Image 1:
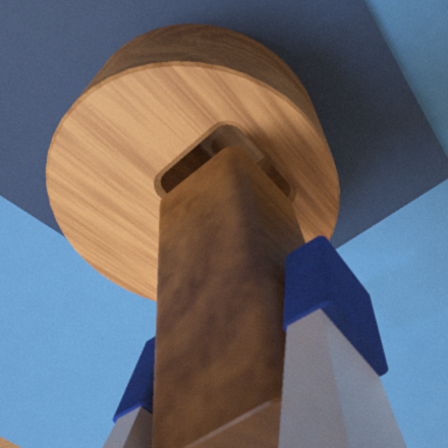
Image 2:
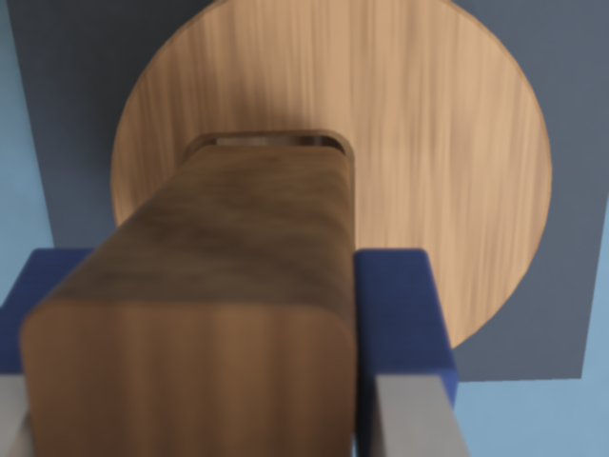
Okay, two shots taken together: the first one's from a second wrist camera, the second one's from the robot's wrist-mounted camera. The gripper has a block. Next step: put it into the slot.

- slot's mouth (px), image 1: [227, 190]
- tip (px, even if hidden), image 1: [228, 206]
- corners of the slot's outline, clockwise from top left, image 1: [152, 185], [229, 119], [296, 194], [225, 245]
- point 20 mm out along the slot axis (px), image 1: [225, 233]
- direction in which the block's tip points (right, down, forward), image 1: [-0.21, -0.70, 0.68]
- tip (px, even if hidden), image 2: [270, 221]
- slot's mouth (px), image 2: [271, 212]
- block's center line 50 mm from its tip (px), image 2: [222, 361]
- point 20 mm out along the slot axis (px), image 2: [265, 260]
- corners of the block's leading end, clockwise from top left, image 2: [192, 146], [347, 148], [344, 293], [199, 289]
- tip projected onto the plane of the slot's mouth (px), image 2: [272, 207]
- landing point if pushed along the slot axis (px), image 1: [228, 192]
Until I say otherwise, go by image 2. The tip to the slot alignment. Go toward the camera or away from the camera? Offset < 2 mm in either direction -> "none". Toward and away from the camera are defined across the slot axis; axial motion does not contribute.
none
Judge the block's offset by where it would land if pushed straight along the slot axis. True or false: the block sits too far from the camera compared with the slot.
False
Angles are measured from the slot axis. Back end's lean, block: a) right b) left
b
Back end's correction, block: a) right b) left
a
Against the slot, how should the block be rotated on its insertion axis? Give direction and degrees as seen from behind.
Anticlockwise 2°
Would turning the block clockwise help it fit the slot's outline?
No.
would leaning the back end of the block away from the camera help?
yes
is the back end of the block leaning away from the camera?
no
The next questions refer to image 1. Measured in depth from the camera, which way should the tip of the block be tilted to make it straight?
Away from the camera
